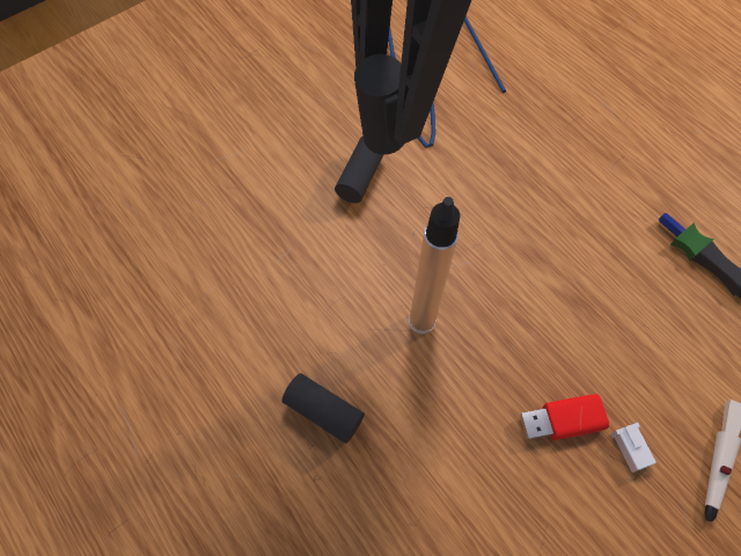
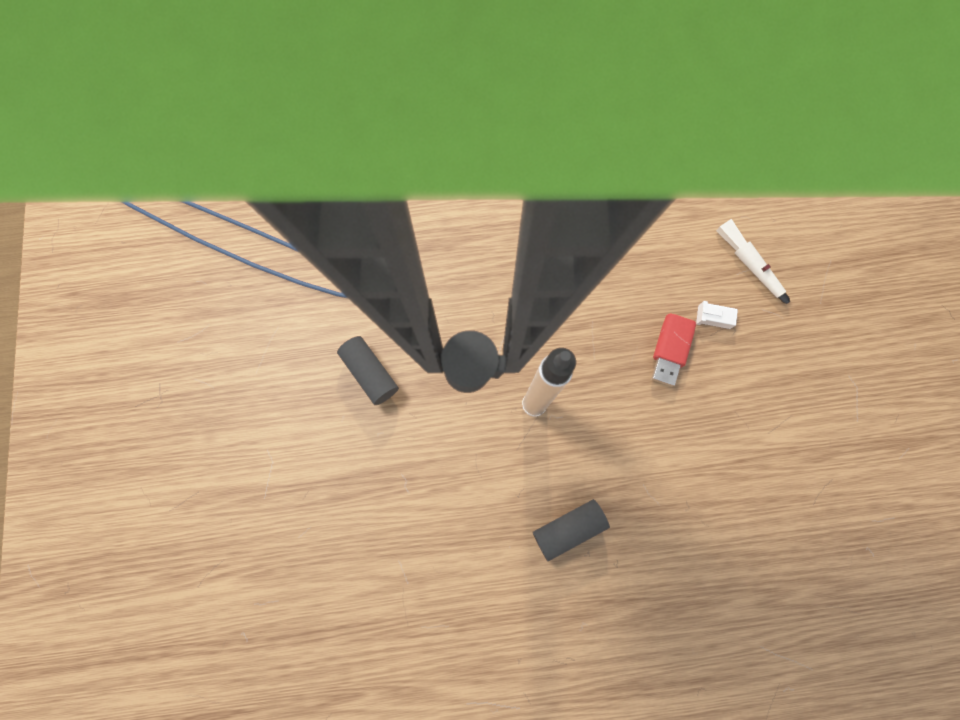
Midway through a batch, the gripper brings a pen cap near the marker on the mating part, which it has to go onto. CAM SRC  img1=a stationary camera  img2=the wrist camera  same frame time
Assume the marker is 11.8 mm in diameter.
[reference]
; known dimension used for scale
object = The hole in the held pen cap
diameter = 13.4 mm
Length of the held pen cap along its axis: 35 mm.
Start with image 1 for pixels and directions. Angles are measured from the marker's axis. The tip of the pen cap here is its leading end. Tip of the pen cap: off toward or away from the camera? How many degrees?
Away, 6°
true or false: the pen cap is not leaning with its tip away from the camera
false
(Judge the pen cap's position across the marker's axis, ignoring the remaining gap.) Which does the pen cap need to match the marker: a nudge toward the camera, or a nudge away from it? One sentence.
It needs a nudge toward the camera.
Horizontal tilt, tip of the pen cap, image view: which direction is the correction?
Left
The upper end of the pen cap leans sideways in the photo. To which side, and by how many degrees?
Left, 4°
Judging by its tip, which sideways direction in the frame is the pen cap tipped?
Right
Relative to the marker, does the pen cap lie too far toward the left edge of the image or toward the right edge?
It lies too far toward the left edge.
